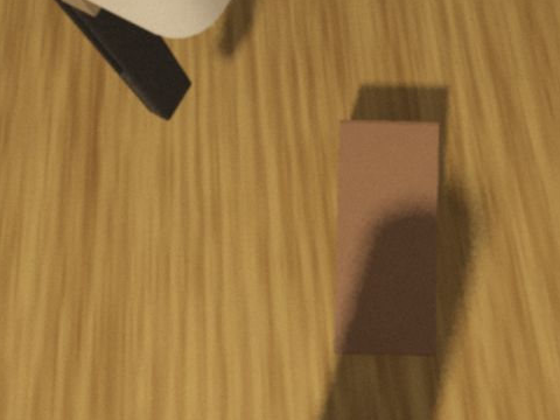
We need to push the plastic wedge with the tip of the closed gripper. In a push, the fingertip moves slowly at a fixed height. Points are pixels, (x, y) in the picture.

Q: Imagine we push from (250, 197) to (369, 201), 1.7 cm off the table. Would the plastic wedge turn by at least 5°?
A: Yes.
